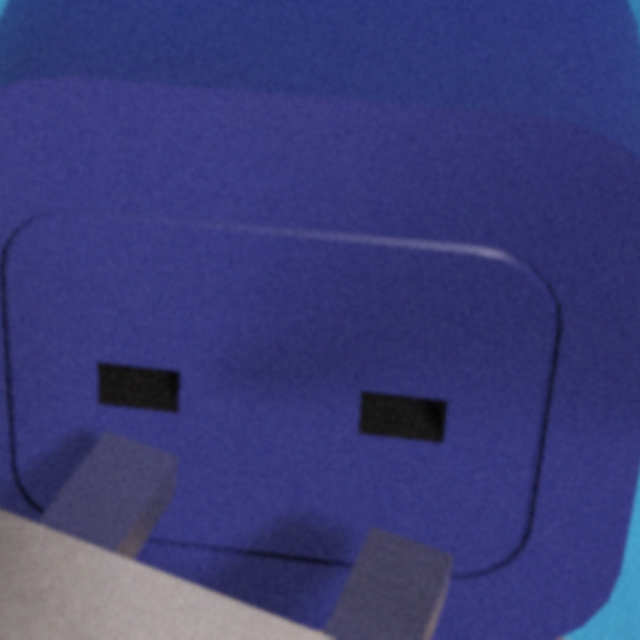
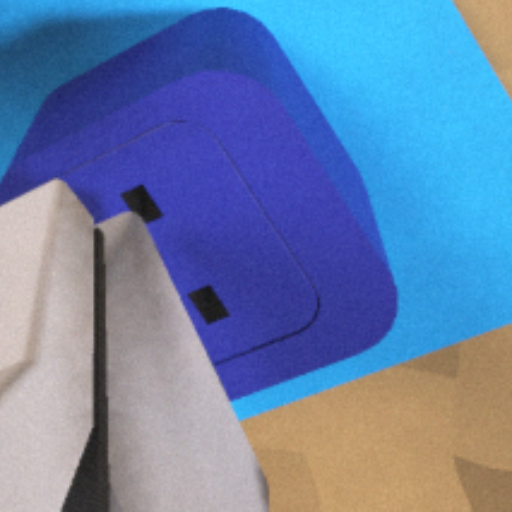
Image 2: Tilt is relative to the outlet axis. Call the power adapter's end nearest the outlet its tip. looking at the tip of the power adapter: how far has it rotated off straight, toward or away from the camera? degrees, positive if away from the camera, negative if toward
+16°
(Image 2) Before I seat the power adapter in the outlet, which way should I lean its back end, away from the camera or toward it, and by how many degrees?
Away from the camera, by 16 degrees.
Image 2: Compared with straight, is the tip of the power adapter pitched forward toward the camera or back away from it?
The tip is pitched back away from the camera.
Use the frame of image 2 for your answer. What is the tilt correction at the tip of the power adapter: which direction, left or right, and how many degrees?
Left, 3°
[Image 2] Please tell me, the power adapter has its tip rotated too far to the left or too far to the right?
Too far to the right.
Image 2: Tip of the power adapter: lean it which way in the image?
Left
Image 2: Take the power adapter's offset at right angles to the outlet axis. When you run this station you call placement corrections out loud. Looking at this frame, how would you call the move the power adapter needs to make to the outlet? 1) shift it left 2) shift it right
1
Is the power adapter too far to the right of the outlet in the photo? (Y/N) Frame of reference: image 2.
Y
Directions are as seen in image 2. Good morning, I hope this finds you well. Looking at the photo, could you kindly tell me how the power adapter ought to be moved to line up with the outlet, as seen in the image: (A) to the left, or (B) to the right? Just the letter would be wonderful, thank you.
A
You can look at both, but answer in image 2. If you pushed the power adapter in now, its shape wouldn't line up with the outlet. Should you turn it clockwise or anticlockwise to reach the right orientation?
Turn it anticlockwise.
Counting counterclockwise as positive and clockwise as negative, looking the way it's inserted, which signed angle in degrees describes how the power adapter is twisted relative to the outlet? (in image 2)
-4°
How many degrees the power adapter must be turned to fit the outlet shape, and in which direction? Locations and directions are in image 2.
4° counterclockwise
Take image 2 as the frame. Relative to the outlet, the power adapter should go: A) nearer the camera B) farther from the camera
A
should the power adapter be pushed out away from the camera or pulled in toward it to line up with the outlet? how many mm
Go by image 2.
pulled in toward the camera, 1.2 mm
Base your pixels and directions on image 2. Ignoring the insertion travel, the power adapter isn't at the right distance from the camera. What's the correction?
Bring it closer to the camera.
